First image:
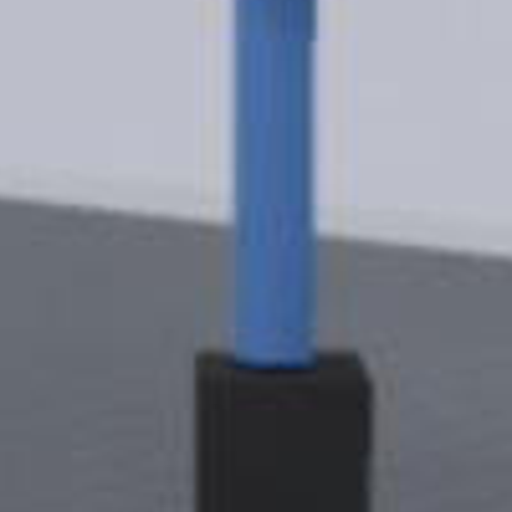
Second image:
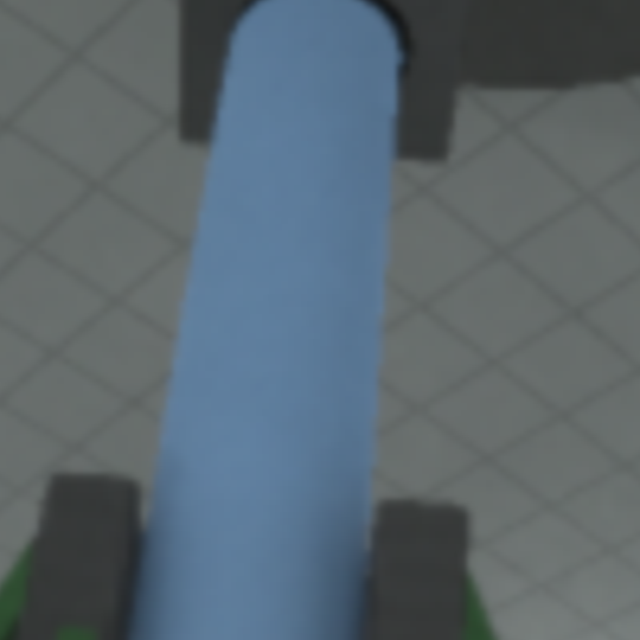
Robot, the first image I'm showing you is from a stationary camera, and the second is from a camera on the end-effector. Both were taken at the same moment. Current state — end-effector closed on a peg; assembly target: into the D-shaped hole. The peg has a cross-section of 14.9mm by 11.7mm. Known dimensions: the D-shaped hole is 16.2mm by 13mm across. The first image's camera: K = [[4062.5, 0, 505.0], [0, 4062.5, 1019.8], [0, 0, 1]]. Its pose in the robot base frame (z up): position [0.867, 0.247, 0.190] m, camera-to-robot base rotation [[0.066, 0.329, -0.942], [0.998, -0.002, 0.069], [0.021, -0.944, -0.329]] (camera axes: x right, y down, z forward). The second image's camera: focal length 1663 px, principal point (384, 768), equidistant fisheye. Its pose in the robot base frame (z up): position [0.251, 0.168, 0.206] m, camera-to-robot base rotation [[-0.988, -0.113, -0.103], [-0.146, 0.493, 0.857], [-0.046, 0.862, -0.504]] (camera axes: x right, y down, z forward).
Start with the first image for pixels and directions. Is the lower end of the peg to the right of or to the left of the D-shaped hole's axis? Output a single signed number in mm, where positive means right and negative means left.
0.0
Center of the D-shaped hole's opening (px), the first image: (281, 364)
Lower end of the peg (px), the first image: (282, 357)
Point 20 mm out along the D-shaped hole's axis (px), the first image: (282, 231)
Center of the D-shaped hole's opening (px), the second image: (321, 46)
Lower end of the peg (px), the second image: (315, 52)
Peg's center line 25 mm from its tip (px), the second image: (292, 234)
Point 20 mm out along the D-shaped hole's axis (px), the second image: (303, 185)
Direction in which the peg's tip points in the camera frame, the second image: [0.04, -0.86, 0.50]
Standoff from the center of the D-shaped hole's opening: 1.1 mm
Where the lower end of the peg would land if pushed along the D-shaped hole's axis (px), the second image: (316, 46)
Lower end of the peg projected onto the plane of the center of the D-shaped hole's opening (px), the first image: (281, 364)

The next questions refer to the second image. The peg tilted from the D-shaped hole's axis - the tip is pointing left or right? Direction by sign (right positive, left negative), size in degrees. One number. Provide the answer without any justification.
0
